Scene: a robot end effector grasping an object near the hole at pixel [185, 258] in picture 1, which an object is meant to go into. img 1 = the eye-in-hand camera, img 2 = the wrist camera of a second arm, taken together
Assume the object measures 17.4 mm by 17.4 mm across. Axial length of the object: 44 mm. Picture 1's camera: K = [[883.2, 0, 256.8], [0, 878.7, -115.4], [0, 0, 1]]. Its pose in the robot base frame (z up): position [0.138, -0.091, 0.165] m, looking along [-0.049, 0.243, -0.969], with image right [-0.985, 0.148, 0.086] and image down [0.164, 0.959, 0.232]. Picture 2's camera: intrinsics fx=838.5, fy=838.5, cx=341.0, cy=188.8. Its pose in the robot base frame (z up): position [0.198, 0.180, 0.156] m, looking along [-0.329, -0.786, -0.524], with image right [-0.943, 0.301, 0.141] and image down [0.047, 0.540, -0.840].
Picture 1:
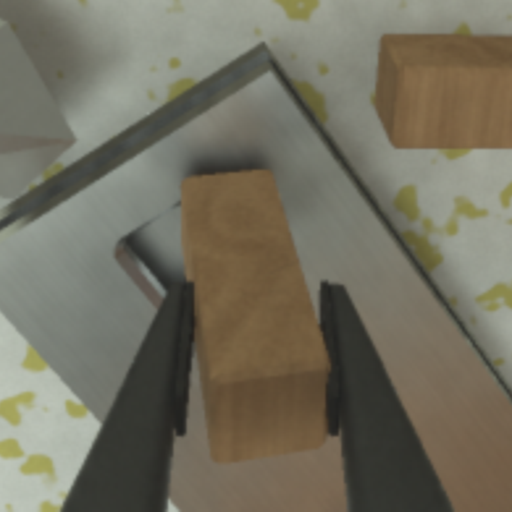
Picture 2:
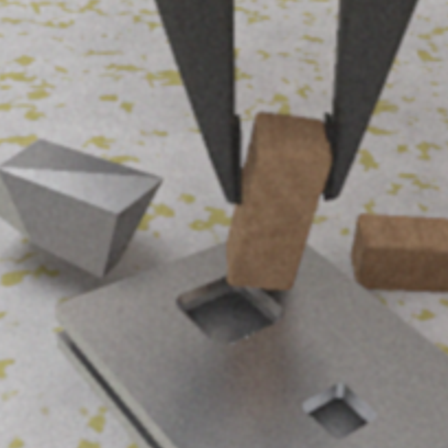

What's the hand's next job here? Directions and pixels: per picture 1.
Tilt the object's tail end 5.1 degrees left and 6.6 degrees towards the camera, pivoting on its tip. Roll it 32.9 degrees counterclockwise, as seen from its tail end. Move the object 8.3 mm left and 12.6 mm away from the camera. Then slide it straight in.
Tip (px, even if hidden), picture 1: (226, 208)
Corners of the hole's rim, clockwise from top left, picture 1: (118, 249), (198, 198), (251, 266), (173, 315)
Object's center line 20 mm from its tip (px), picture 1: (243, 288)
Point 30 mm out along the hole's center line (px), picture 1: (187, 376)
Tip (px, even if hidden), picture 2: (258, 266)
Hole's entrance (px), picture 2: (230, 307)
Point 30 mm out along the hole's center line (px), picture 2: (239, 210)
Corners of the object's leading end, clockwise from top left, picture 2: (228, 244), (284, 249), (289, 290), (230, 285)
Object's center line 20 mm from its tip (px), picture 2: (273, 210)
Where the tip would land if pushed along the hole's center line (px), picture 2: (257, 276)
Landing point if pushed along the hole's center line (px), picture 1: (225, 198)
